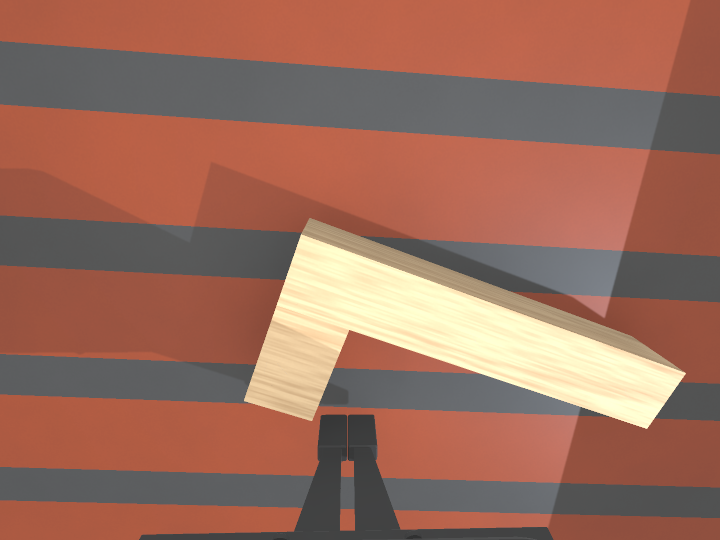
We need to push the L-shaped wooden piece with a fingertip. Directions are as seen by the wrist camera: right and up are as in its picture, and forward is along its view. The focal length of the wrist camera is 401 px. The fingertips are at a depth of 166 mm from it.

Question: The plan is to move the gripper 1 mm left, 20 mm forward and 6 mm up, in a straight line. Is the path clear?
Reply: No.

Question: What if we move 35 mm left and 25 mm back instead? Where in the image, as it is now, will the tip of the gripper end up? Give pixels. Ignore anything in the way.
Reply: [247, 447]

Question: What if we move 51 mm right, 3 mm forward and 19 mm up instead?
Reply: [468, 372]

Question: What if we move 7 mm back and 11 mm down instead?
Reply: [347, 455]
